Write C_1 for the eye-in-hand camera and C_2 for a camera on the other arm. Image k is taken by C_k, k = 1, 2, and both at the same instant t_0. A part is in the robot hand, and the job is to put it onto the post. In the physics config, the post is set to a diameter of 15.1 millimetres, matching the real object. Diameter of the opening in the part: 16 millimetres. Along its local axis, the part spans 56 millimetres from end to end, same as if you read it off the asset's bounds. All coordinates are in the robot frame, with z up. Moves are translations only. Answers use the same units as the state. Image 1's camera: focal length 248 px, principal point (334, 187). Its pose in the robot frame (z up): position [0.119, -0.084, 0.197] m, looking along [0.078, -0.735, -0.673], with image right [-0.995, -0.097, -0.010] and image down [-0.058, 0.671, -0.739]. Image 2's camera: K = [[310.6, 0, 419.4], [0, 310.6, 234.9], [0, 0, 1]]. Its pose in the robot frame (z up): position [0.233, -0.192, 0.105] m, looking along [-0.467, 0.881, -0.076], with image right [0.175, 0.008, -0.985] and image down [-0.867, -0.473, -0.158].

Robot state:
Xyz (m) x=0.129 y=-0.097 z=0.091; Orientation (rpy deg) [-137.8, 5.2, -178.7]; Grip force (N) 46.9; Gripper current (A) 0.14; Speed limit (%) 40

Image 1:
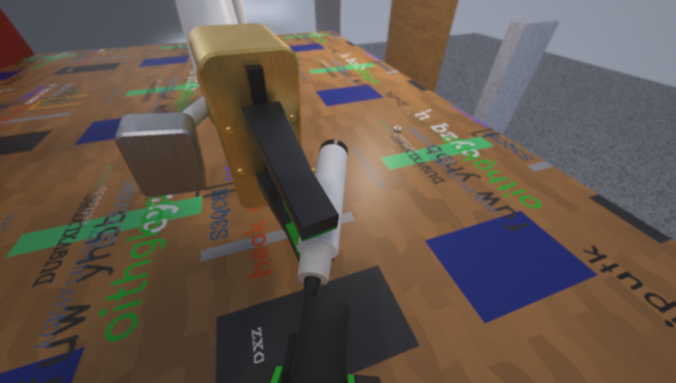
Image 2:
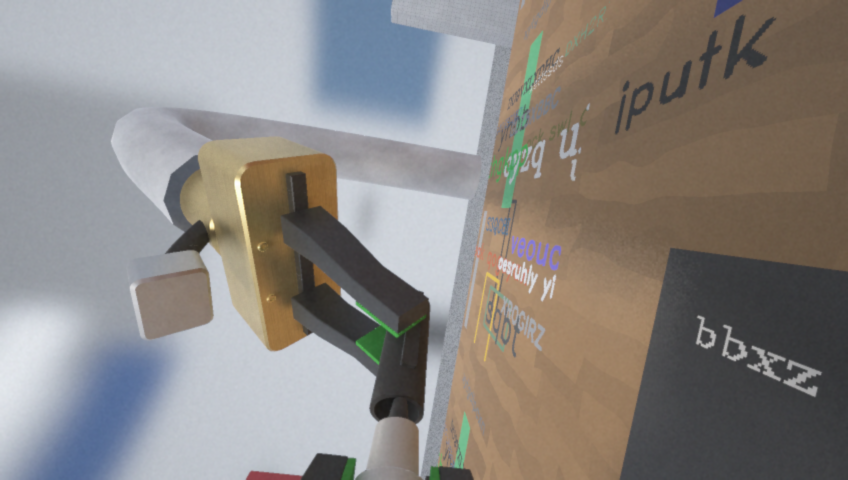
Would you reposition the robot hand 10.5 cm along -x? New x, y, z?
x=0.024 y=-0.097 z=0.091

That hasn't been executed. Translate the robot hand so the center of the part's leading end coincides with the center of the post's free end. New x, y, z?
x=0.136 y=-0.098 z=0.091

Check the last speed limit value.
40%
